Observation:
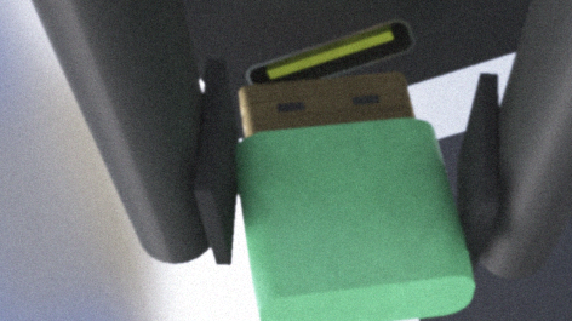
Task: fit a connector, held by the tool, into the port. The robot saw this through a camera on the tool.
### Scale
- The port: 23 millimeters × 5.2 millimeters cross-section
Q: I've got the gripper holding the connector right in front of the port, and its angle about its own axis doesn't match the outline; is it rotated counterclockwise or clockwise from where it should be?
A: It's rotated 21° clockwise from where it should be.
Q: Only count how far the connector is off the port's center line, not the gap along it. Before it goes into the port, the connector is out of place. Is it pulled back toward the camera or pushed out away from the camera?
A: Pushed out
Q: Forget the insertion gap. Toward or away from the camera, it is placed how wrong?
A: Too far away from the camera
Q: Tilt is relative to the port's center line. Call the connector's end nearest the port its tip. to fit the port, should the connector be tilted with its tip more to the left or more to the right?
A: right
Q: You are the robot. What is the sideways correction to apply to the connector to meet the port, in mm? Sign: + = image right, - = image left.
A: +1.5 mm
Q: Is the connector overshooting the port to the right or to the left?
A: left
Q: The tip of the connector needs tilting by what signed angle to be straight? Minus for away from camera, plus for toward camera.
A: -5°
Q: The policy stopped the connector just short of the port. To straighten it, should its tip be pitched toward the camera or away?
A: Its tip should be pitched away from the camera.
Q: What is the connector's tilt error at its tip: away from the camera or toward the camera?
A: The tip is off by 5° toward the camera.
